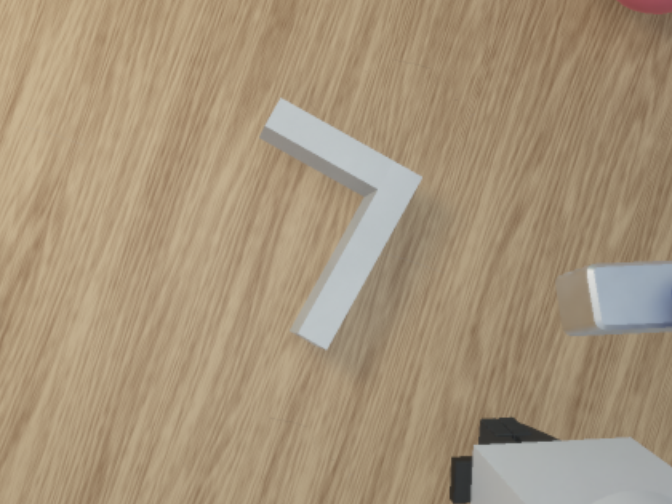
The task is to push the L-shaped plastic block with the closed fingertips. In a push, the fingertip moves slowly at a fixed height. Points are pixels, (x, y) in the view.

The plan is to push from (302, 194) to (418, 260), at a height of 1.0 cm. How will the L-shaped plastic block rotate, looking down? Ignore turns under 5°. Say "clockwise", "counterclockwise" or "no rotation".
no rotation
